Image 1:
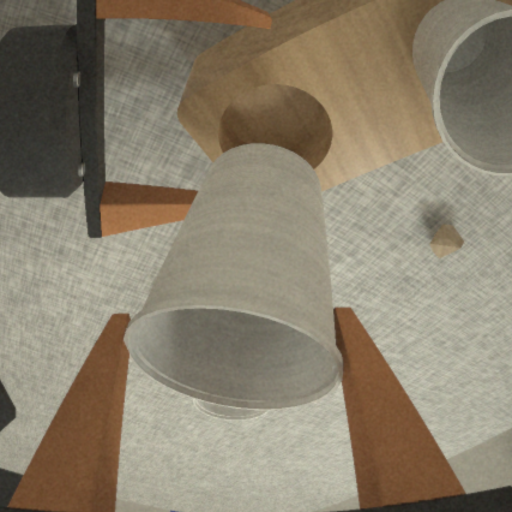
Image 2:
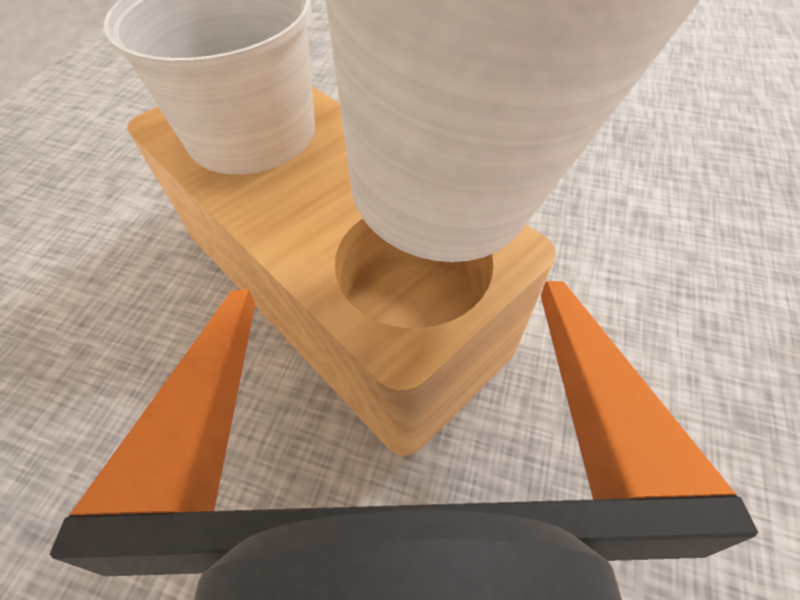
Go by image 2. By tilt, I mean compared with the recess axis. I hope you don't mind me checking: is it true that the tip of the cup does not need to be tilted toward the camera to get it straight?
No

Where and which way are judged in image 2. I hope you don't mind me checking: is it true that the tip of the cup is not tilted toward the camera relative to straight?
Yes

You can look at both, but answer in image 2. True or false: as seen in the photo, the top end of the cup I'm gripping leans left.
False

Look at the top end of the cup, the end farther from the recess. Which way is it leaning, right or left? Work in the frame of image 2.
Right

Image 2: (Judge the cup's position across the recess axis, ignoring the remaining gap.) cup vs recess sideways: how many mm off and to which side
5.6 mm, right

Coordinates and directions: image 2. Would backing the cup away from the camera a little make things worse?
No

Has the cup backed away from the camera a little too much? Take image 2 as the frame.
No

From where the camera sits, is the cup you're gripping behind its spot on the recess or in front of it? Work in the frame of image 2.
In front
